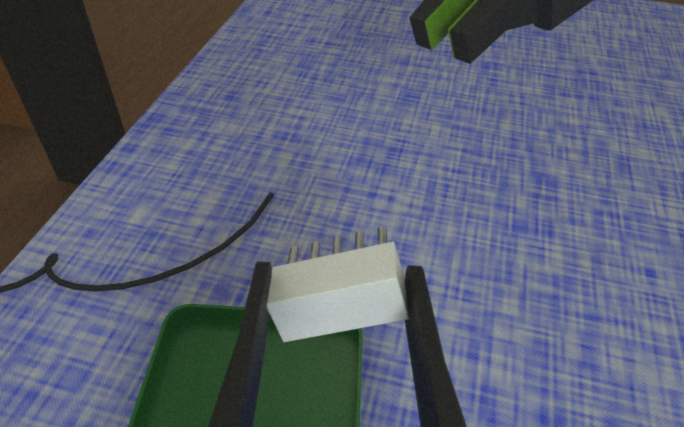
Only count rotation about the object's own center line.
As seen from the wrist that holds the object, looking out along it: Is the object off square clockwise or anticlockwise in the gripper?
anticlockwise

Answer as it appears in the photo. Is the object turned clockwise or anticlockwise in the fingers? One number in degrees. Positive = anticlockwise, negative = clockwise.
18

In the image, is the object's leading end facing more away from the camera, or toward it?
away
